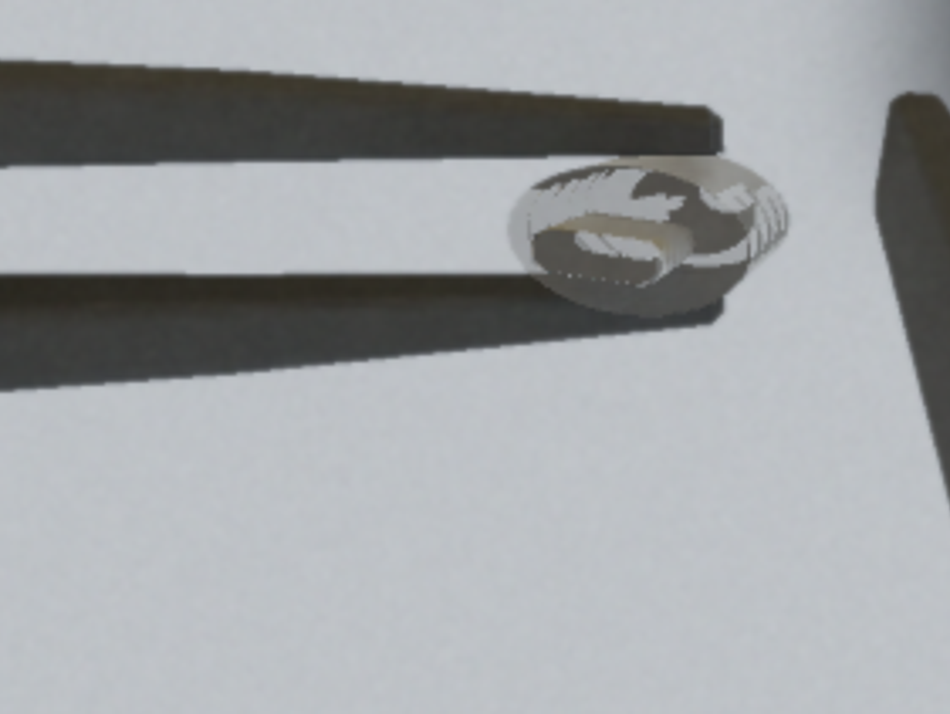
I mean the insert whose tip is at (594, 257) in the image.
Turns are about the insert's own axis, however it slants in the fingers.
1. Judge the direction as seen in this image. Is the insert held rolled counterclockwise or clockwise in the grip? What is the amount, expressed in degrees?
Clockwise, 7°
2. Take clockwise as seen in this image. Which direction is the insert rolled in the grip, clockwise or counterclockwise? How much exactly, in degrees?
Clockwise, 7°
